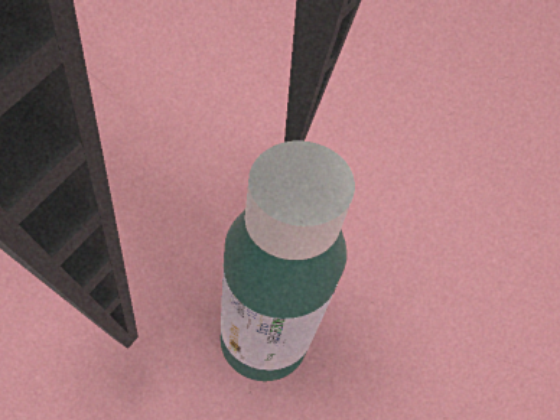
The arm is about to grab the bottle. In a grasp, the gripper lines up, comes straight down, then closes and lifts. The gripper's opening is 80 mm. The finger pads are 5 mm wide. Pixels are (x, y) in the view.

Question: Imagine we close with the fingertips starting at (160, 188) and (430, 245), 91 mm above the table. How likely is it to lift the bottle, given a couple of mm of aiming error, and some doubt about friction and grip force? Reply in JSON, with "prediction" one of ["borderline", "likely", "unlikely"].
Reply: {"prediction": "likely"}
